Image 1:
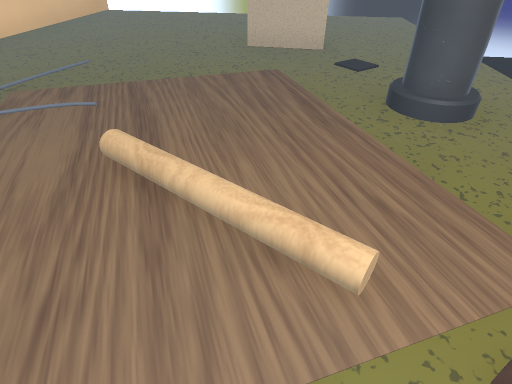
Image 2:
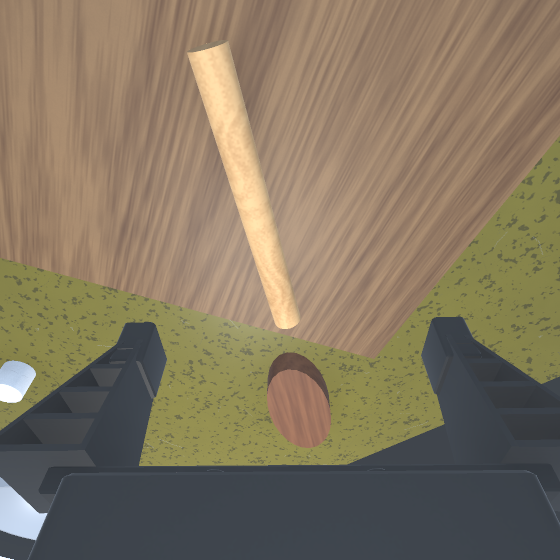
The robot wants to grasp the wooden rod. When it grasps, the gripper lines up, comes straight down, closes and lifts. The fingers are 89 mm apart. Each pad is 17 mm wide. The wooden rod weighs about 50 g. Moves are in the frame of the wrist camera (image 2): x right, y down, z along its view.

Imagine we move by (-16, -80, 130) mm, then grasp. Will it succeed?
Yes.

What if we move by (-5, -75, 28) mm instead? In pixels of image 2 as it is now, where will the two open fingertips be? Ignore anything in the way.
(170, 150) and (388, 143)

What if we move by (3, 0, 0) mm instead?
(171, 341) and (435, 337)
